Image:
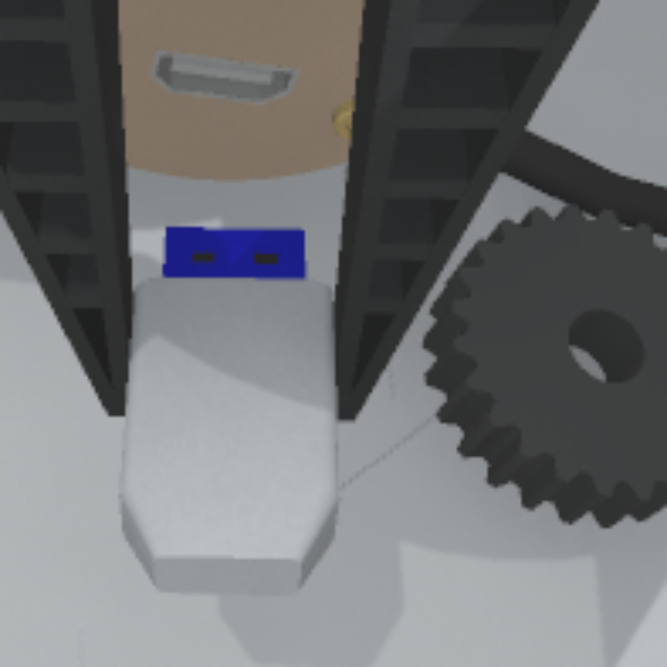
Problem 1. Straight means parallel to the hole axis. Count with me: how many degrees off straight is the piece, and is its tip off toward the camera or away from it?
11 degrees, away from the camera.
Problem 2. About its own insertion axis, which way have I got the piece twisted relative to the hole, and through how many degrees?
Counterclockwise, through 14 degrees.
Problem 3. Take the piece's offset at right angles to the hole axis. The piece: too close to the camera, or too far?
Too close
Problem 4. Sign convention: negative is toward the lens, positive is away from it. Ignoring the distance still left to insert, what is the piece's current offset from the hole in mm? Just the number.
-1
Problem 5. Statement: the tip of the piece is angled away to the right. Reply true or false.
true
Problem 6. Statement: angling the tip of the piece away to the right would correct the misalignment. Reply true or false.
false
